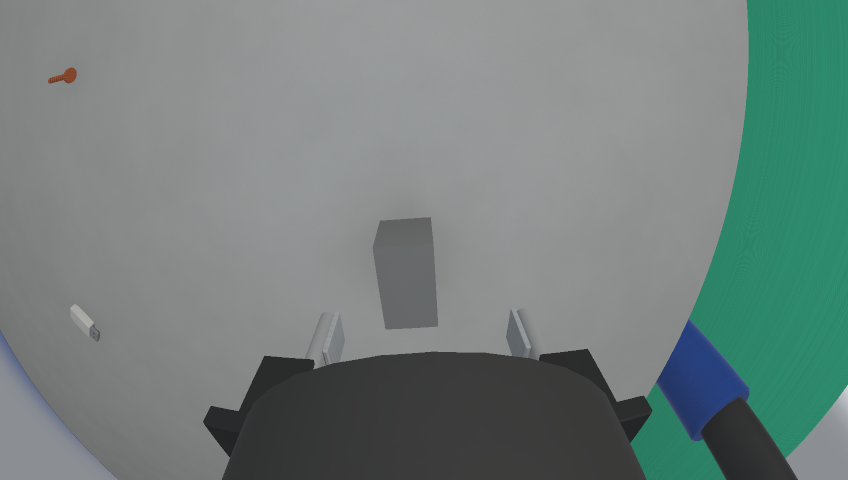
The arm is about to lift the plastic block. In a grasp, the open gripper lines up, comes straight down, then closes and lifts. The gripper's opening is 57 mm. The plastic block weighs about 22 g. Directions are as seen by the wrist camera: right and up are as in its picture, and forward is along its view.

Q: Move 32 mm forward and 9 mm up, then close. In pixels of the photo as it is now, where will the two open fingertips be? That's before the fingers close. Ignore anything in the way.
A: [360, 287] and [491, 285]

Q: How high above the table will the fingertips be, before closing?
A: 18 mm

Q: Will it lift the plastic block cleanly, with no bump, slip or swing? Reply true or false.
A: true

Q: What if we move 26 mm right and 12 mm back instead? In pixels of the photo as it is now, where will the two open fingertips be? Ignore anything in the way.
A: [417, 338] and [590, 326]

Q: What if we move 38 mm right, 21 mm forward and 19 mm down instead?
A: [449, 359] and [576, 349]
